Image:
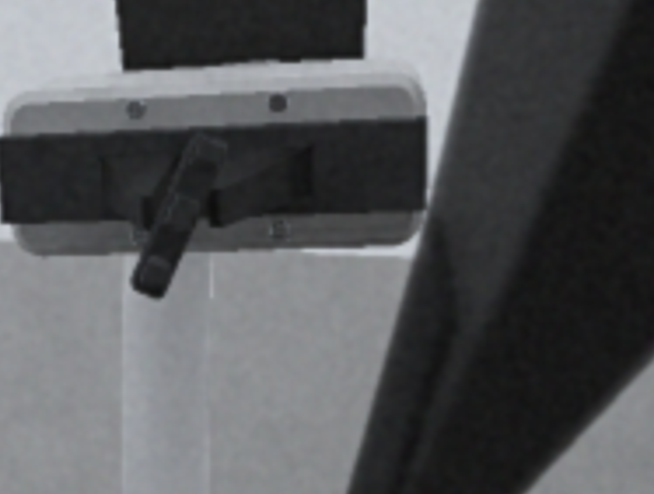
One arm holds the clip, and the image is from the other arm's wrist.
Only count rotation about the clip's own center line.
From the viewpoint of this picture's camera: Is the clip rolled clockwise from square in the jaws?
Yes
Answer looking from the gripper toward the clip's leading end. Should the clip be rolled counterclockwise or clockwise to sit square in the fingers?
Clockwise
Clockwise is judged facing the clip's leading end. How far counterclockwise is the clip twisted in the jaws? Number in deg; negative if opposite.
-25
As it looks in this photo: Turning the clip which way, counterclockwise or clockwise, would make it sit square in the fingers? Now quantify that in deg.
Counterclockwise, 25°
